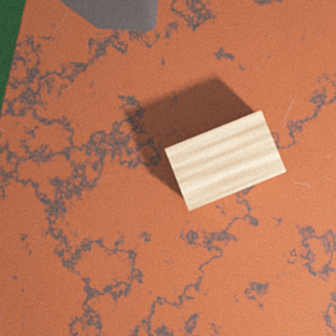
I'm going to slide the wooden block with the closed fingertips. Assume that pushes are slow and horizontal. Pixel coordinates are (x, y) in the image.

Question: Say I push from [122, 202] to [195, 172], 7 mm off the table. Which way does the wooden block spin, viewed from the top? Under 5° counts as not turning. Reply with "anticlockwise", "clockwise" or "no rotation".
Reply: no rotation
